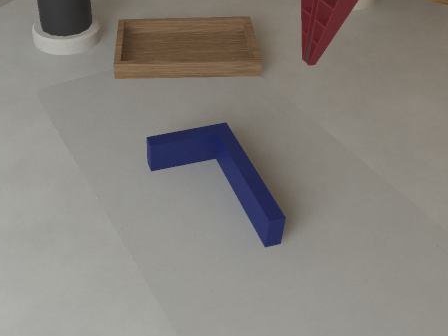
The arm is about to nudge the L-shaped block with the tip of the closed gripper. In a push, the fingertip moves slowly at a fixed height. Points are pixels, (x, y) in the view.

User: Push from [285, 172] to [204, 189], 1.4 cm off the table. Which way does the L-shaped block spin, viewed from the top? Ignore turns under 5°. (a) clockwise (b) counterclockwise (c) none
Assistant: a
